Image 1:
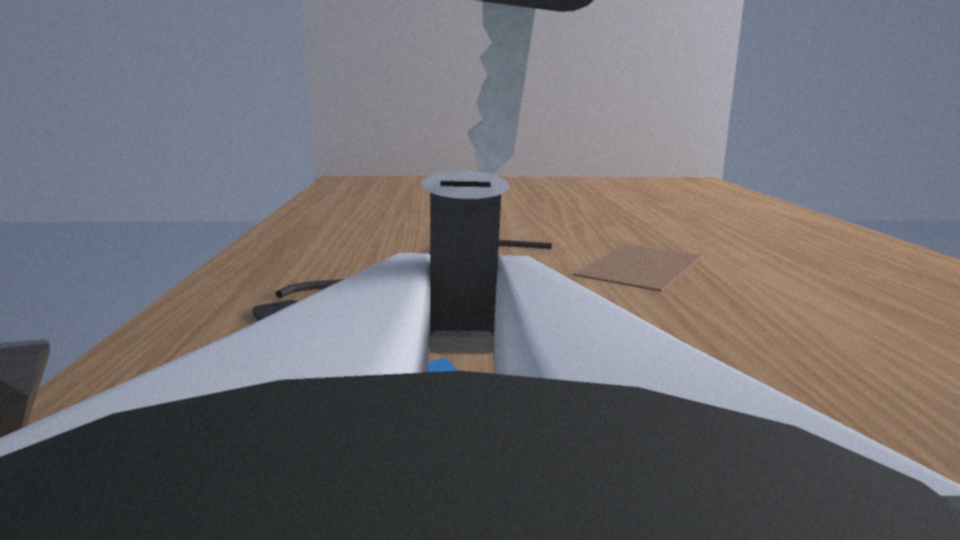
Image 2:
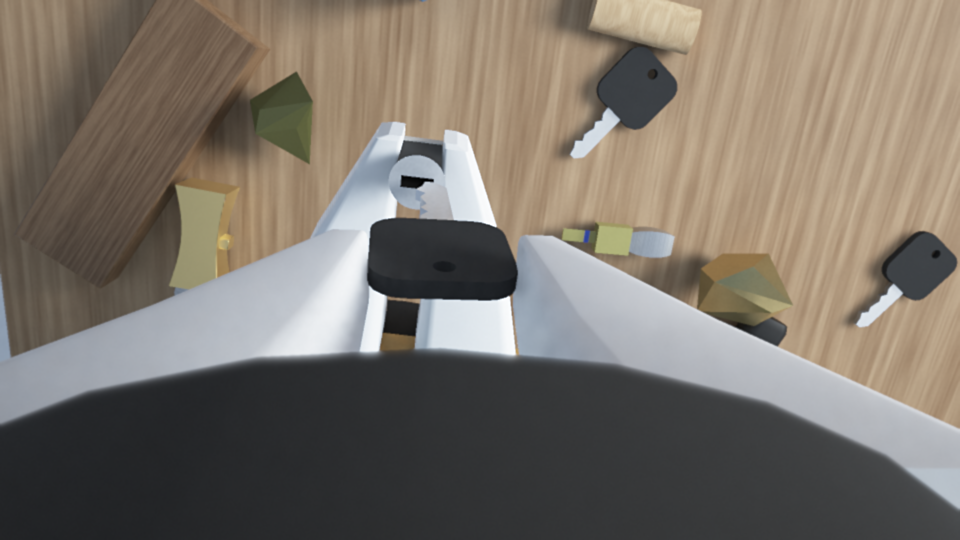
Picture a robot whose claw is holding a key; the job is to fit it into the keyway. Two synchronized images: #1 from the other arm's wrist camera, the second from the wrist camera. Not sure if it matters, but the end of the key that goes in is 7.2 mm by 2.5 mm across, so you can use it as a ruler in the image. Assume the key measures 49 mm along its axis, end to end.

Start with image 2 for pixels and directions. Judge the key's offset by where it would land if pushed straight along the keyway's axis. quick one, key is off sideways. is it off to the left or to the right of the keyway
to the right

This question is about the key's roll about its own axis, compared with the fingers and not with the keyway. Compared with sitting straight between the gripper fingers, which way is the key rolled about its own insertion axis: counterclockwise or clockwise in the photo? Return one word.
clockwise

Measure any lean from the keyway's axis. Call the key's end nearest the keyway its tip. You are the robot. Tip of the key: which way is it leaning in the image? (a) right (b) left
b

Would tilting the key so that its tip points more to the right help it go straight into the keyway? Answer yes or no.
yes

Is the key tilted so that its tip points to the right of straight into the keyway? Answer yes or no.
no
